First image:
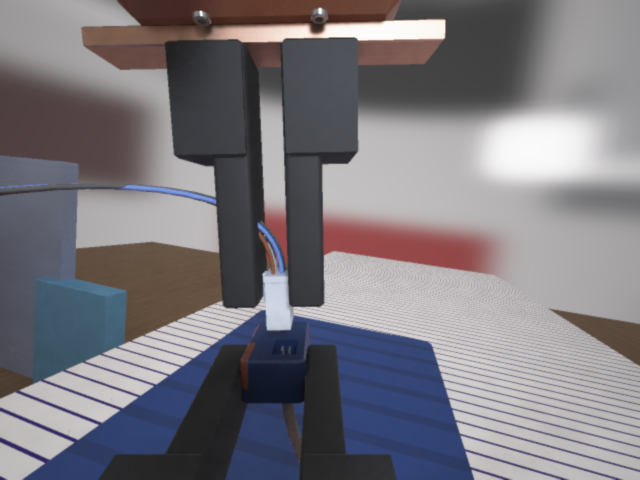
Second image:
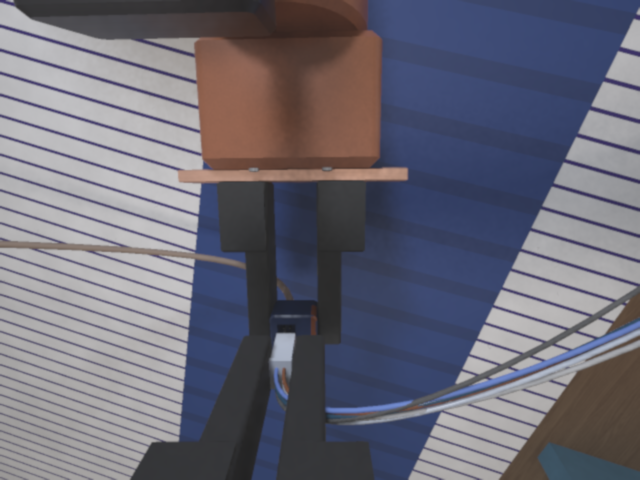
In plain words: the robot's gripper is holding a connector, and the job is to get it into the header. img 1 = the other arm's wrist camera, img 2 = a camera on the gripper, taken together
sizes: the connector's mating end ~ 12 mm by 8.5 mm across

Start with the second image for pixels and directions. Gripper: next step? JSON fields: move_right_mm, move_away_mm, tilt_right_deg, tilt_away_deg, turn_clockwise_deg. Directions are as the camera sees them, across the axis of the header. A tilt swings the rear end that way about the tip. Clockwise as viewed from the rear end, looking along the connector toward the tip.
{"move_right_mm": -0.9, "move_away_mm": 2.3, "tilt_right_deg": -1, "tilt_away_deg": 1, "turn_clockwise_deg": 0}
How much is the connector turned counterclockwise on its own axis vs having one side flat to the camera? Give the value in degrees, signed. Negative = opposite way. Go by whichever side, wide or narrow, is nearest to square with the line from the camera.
12
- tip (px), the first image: (280, 323)
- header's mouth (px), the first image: (285, 346)
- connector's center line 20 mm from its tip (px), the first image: (279, 272)
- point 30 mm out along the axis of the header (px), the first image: (284, 270)
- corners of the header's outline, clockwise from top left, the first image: (276, 339), (298, 339), (295, 354), (271, 354)
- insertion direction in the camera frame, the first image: [0.00, 0.99, 0.12]
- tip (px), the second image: (286, 344)
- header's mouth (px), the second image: (286, 335)
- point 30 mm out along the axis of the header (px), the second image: (276, 379)
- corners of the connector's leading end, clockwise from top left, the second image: (276, 333), (295, 333), (296, 355), (278, 355)
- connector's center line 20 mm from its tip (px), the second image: (280, 375)
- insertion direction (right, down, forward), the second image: [0.03, -0.30, 0.95]
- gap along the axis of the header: 10.1 mm
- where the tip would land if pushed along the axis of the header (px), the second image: (289, 331)
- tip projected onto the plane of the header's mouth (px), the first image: (281, 349)
